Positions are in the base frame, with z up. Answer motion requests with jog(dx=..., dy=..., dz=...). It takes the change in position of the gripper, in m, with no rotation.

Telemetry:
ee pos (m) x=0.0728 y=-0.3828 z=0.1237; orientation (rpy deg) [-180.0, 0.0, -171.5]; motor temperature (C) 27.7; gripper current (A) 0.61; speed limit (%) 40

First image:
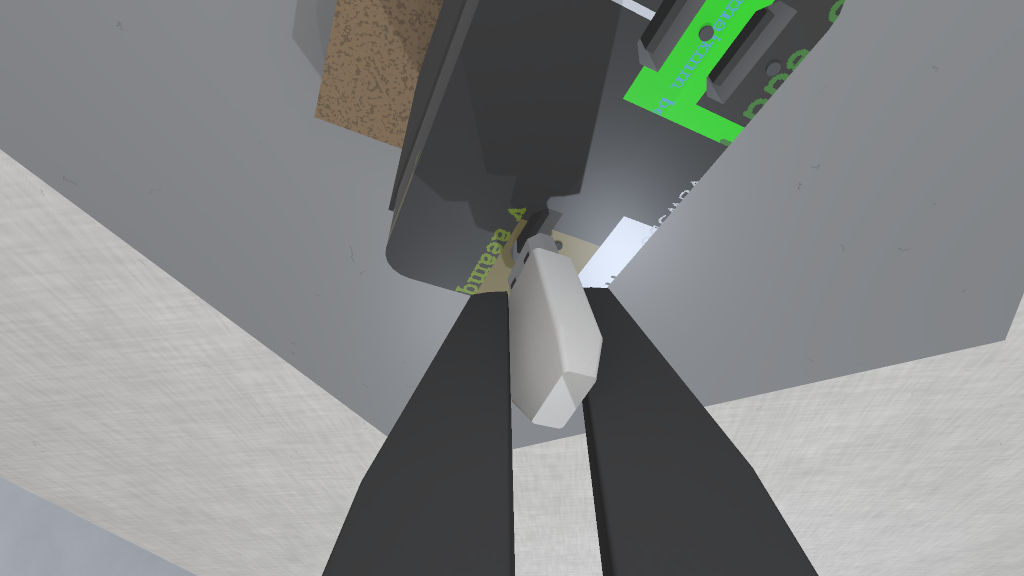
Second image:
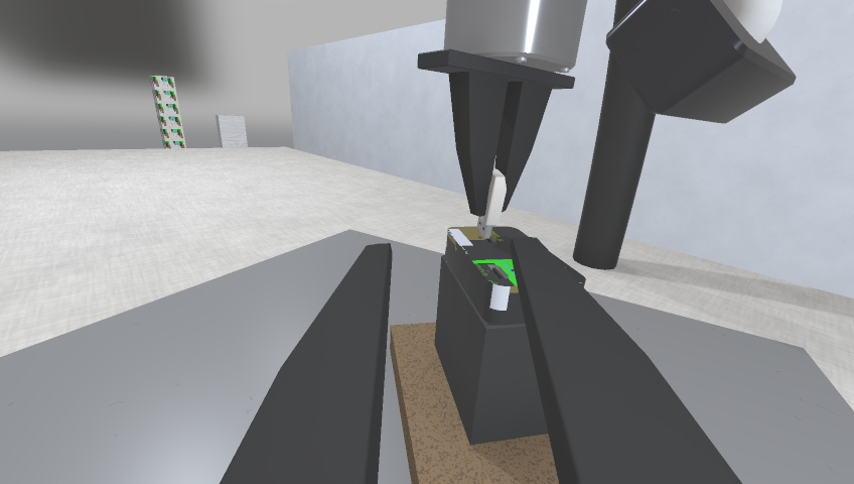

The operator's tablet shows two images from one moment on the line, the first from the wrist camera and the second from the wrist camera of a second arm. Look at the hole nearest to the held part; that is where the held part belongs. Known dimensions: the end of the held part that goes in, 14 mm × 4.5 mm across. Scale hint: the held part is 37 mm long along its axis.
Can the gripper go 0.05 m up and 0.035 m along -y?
jog(dx=0.0000, dy=-0.0350, dz=0.0500)
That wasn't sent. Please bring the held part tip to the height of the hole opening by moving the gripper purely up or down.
jog(dx=0.0000, dy=0.0000, dz=-0.0016)
